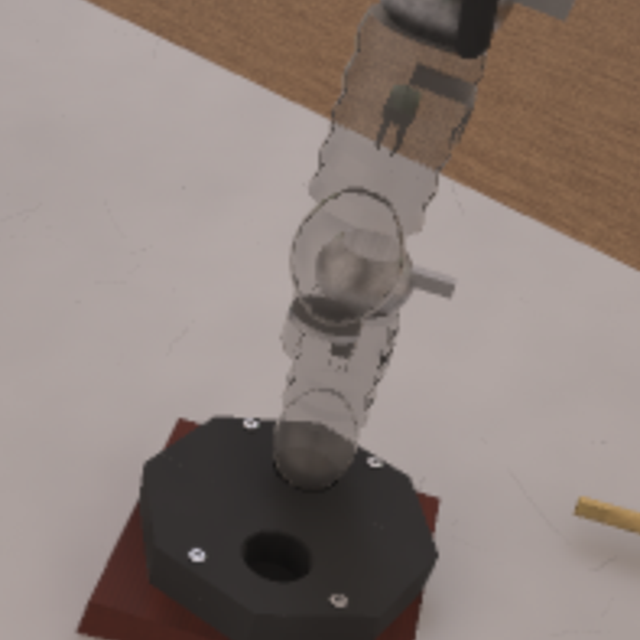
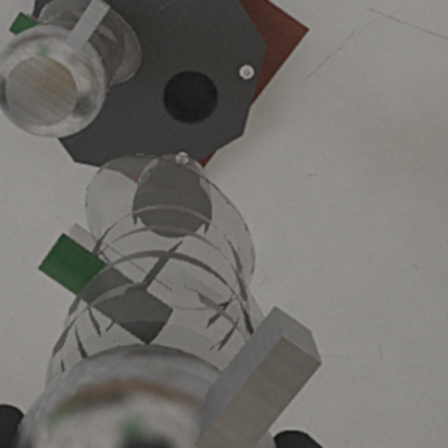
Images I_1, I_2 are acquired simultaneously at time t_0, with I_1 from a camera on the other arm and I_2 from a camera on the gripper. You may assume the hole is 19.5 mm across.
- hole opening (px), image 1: (277, 555)
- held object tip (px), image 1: (313, 353)
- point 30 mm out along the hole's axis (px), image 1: (302, 471)
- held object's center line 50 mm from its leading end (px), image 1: (391, 132)
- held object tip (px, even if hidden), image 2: (174, 185)
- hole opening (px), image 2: (190, 97)
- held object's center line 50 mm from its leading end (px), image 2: (161, 314)
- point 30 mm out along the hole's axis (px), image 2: (192, 126)
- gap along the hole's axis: 62 mm
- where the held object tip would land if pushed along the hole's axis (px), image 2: (176, 105)
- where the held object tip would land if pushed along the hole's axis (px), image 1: (260, 544)

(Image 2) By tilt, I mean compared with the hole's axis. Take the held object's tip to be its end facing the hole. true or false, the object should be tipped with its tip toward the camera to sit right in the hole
true

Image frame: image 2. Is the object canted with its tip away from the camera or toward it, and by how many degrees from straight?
Tip away from the camera, 6°

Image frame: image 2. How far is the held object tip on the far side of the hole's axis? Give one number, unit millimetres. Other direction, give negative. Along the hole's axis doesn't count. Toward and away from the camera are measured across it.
+3

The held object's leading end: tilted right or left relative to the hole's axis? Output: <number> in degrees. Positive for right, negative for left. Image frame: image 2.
+1
